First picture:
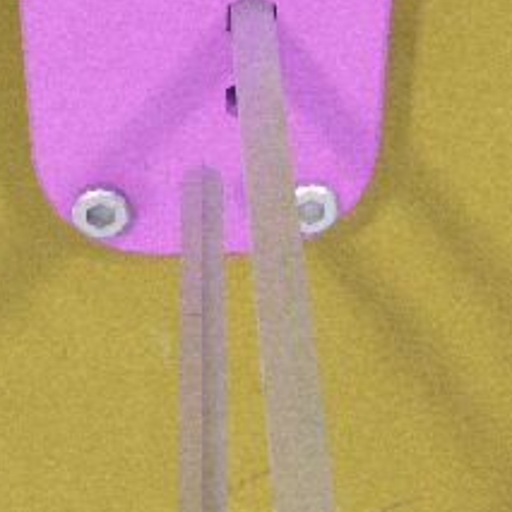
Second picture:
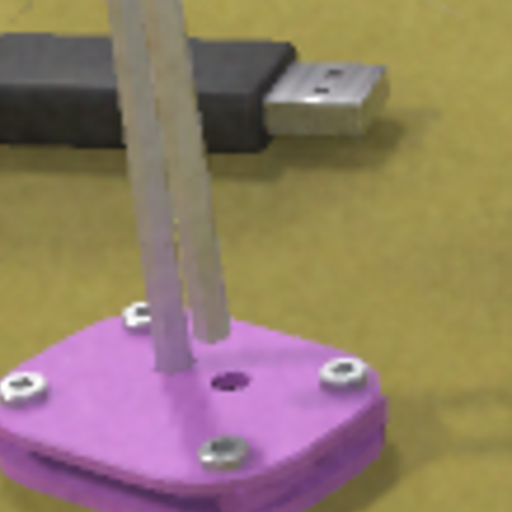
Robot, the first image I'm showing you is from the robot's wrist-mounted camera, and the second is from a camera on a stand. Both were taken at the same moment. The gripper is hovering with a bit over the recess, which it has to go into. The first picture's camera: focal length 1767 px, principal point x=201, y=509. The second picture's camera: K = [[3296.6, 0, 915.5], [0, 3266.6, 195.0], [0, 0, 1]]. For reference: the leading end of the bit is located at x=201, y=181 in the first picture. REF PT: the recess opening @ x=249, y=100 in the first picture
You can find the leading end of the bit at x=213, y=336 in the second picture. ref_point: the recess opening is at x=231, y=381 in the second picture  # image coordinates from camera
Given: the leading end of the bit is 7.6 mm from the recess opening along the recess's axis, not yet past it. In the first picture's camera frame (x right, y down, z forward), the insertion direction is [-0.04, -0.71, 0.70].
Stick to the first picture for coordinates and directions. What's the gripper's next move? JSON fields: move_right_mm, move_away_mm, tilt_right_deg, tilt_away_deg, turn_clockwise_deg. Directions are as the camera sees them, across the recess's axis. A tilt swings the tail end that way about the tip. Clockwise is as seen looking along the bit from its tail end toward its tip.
{"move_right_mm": 4.3, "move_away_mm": -2.1, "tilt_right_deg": 2, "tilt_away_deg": 0, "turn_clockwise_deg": 0}
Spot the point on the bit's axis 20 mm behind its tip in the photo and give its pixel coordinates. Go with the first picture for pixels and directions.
x=201, y=346
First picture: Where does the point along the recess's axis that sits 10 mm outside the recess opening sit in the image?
x=256, y=172
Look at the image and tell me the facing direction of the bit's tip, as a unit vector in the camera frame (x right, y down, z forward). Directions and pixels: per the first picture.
[0.00, -0.72, 0.70]
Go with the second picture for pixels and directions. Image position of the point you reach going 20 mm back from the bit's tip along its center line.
x=184, y=153
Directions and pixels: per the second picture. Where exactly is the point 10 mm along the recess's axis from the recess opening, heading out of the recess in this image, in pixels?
x=220, y=292
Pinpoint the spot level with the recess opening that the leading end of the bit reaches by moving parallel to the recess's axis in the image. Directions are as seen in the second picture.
x=221, y=404
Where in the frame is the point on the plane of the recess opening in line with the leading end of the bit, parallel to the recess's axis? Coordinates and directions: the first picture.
x=198, y=126
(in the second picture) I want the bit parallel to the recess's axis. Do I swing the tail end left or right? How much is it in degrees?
1° right
